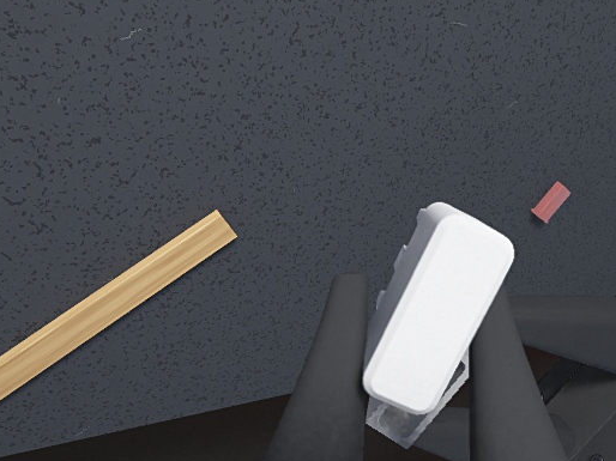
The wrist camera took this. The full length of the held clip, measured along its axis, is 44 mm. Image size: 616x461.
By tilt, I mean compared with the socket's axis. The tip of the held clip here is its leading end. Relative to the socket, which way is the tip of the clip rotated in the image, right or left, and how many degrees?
Left, 4 degrees
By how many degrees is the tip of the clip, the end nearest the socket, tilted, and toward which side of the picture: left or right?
4° to the left
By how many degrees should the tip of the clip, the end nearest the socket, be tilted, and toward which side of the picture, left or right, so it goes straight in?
4° to the right
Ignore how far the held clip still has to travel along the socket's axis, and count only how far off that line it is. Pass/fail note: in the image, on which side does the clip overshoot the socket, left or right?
Left
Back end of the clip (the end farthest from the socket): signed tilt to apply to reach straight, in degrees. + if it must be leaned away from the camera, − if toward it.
5°
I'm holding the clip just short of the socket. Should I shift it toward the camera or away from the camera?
I should shift it away from the camera.
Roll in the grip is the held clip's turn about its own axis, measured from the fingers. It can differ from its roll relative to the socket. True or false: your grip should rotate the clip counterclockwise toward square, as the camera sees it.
True
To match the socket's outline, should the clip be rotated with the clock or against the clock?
with
